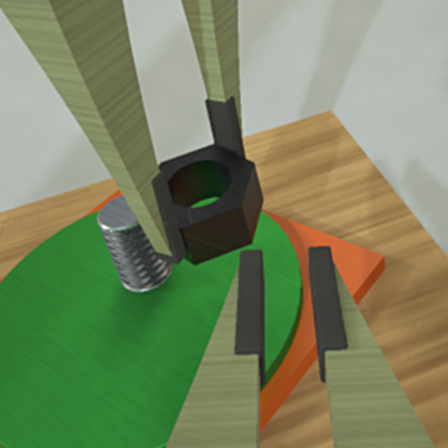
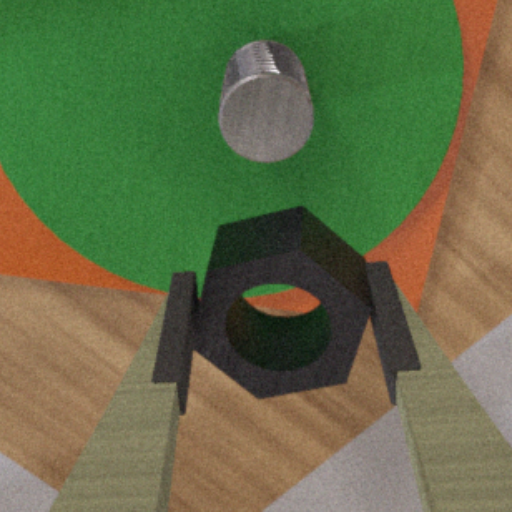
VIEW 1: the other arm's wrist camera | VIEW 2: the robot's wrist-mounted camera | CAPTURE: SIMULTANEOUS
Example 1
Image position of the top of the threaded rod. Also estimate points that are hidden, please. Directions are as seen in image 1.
(124, 210)
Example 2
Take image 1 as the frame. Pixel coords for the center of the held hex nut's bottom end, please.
(210, 220)
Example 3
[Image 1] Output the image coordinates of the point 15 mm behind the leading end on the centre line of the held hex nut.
(200, 187)
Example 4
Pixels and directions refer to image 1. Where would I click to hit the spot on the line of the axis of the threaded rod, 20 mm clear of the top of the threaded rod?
(107, 164)
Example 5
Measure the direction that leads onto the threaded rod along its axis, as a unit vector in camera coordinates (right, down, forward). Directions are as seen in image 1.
[0.18, 0.85, 0.50]
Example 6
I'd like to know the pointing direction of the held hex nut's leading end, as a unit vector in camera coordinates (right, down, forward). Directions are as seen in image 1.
[0.18, 0.79, 0.58]
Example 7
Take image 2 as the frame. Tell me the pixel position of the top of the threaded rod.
(266, 119)
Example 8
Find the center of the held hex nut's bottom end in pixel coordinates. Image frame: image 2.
(282, 277)
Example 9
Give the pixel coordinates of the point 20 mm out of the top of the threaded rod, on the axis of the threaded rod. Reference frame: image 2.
(267, 158)
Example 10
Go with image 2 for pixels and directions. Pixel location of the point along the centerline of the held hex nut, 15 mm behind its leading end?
(278, 322)
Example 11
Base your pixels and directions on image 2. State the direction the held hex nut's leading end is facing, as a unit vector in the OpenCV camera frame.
[0.09, -0.37, 0.92]
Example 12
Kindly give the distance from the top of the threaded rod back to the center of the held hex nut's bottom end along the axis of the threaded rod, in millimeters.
1.9 mm
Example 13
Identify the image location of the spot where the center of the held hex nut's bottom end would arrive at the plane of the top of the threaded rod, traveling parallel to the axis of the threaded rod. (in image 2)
(282, 272)
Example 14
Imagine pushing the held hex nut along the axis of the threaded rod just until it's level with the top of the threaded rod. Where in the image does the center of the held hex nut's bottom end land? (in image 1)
(212, 225)
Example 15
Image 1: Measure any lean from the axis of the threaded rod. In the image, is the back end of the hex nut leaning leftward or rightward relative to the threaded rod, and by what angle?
Leftward, 2°
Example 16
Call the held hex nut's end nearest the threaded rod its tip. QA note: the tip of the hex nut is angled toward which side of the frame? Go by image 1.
Right
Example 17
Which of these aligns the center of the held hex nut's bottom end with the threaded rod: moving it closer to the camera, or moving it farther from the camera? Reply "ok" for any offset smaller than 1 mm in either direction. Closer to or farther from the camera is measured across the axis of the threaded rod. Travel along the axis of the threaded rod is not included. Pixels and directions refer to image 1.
Farther
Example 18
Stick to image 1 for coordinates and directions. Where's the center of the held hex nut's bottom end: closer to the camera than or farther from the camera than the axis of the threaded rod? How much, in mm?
Closer, 24.2 mm
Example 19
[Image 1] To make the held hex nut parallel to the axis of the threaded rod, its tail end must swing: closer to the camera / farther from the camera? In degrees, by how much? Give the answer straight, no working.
Farther, 5°
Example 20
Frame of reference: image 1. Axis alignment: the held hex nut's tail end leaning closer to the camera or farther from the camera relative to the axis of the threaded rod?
Closer
